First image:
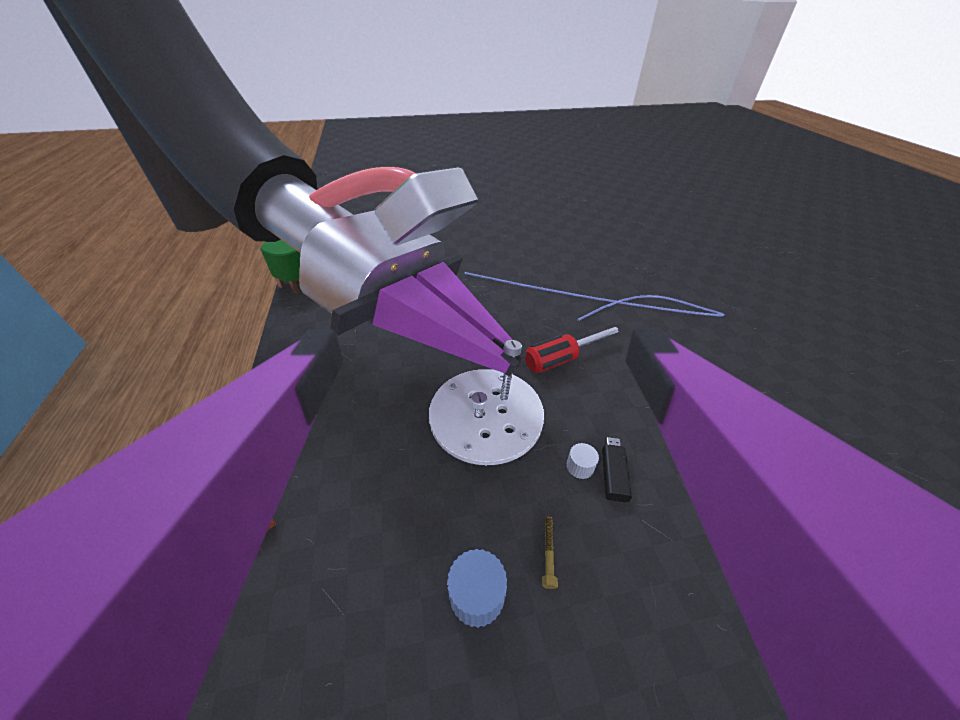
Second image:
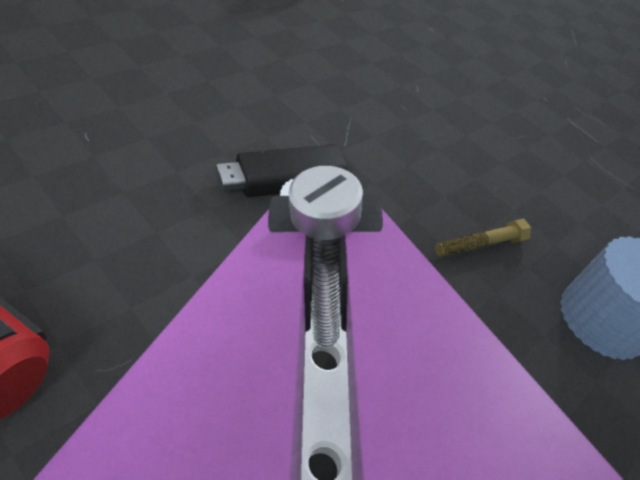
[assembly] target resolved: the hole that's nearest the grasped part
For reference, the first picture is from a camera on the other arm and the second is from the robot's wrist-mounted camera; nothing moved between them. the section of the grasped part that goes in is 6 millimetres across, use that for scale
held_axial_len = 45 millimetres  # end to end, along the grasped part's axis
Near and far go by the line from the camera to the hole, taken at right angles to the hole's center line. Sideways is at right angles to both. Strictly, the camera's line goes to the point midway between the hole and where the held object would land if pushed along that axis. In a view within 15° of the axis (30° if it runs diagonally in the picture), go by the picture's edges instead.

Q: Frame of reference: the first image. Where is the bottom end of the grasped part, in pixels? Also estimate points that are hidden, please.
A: [503, 398]
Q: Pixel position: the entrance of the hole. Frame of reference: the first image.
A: [502, 408]
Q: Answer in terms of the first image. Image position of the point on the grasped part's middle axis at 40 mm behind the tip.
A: [512, 350]
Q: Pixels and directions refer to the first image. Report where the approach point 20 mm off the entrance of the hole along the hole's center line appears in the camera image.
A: [503, 390]
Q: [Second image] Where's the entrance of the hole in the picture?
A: [327, 354]
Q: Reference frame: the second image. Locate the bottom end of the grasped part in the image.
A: [326, 336]
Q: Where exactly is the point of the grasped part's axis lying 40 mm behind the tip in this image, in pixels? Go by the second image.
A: [325, 210]
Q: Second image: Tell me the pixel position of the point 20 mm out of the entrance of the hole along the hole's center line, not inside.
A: [348, 307]
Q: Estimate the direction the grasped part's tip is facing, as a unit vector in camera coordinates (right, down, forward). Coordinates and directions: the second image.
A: [0.01, 0.64, 0.77]
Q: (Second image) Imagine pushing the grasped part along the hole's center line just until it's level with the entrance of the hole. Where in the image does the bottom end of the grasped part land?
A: [317, 355]
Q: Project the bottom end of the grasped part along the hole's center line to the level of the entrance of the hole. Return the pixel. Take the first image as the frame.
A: [503, 406]
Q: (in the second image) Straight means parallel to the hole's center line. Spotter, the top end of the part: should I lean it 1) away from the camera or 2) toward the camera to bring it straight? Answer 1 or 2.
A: 1
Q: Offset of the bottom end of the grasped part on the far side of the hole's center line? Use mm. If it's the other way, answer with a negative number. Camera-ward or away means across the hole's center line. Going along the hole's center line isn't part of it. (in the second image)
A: -1
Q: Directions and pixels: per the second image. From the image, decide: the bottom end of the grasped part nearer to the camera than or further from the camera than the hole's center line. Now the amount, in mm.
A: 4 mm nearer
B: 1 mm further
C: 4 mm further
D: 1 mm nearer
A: D
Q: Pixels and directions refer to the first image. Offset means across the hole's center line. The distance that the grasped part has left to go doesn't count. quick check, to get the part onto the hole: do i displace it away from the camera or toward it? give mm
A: toward the camera, 2 mm
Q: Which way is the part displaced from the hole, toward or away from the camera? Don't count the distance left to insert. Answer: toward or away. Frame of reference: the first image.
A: away
